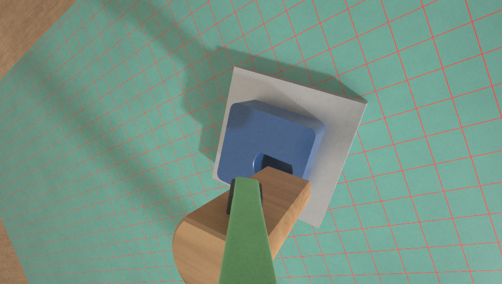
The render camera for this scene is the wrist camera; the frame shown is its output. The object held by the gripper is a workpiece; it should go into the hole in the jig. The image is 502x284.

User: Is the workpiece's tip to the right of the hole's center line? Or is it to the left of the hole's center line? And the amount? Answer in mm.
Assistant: Right, 27.3 mm

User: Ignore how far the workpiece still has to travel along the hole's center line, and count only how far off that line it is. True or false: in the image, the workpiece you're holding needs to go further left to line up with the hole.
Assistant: True

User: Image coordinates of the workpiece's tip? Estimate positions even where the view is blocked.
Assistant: (284, 186)

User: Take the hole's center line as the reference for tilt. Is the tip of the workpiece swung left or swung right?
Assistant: It's swung left.

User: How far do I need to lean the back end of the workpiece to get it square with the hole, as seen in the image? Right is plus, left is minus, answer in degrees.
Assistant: -4°

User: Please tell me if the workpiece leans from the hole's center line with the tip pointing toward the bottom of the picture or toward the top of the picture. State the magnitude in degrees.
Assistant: Down, 6°

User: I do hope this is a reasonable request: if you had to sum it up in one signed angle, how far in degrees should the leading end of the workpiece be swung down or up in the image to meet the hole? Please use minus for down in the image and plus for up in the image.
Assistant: +6°

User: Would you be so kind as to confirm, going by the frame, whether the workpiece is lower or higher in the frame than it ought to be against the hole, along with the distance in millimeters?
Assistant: Higher, 6.5 mm

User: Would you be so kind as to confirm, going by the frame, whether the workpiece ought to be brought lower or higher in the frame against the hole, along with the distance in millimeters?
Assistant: Lower, 6.5 mm

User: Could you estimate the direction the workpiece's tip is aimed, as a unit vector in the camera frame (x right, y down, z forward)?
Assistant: [0.38, -0.11, 0.92]

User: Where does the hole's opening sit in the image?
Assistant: (272, 169)

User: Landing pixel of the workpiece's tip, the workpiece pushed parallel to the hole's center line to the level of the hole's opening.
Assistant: (302, 167)

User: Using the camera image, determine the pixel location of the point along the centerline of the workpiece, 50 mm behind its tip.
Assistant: (258, 212)
